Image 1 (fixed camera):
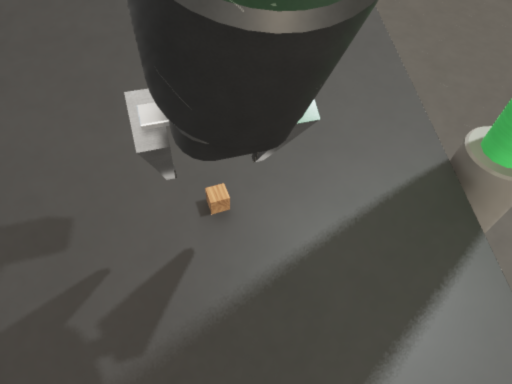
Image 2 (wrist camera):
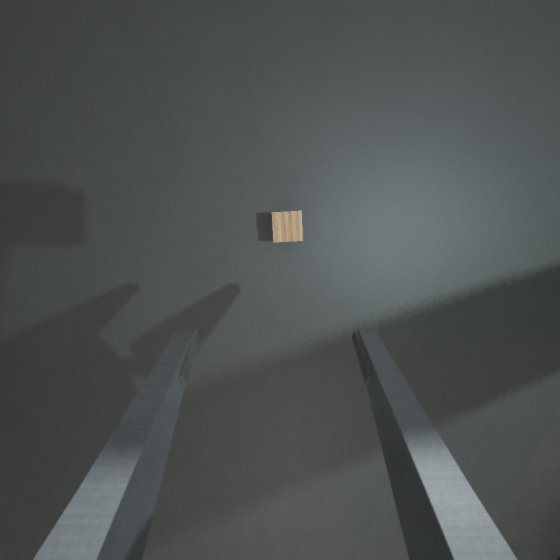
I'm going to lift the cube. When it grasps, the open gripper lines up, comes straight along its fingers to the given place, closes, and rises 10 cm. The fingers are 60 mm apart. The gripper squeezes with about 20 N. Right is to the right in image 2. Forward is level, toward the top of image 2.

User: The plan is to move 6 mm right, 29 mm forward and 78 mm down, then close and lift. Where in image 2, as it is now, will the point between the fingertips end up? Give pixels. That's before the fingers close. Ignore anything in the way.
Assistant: (285, 244)

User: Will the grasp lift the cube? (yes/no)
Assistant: no

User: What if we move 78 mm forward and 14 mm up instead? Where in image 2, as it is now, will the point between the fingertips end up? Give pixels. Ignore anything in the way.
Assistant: (275, 90)

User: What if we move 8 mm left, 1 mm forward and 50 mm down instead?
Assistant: (262, 297)
